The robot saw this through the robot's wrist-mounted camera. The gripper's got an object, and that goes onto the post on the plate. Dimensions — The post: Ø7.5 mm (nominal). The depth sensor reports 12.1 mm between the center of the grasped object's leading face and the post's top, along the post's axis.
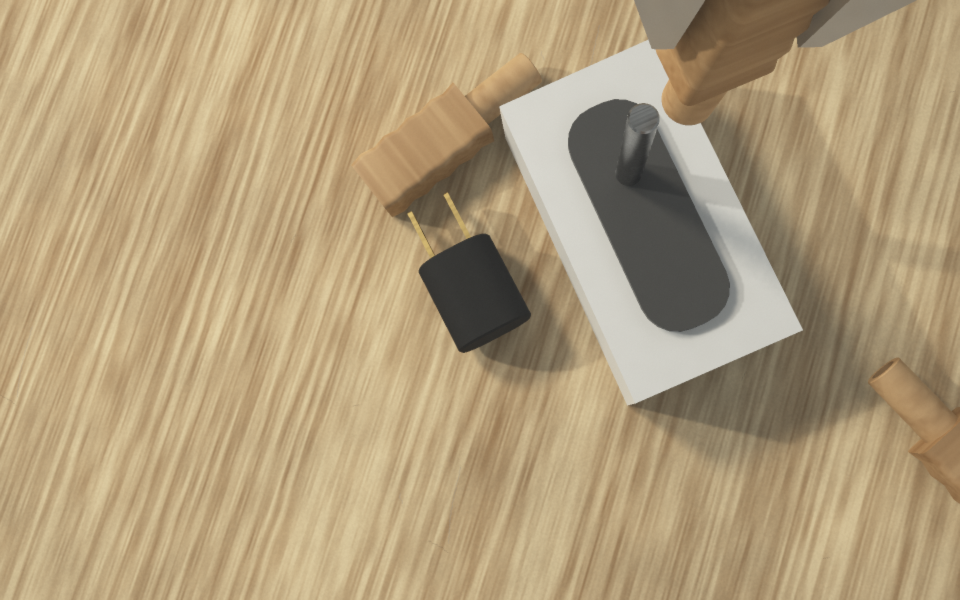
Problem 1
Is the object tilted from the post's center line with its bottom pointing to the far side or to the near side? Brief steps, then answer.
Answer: If it were straight, the object would be seen about 21° from end-on
It's seen about 24° from end-on
Its top leans 24 - 21 = 3° to the far side, so its bottom points to the near side
=> near side
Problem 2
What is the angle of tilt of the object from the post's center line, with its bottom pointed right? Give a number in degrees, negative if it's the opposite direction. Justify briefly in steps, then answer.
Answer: Bottom at [687, 100]
30 mm back along its center line: [724, 42]
If it were straight, that would be at [709, 45]
The difference has a component of 13.5 px right
At about 5.43 px/mm, that's 13.5 / 5.43 = 2.5 mm
Its top leans asin(2.5 / 30) = 5° that way, so its bottom points left
=> -5
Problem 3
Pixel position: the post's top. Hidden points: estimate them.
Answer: [643, 117]
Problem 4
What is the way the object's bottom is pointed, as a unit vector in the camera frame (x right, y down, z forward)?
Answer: [-0.01, 0.15, 0.99]
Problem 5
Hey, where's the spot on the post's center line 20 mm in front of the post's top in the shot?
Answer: [652, 87]
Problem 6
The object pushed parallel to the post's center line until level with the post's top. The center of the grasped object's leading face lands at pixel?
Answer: [680, 118]
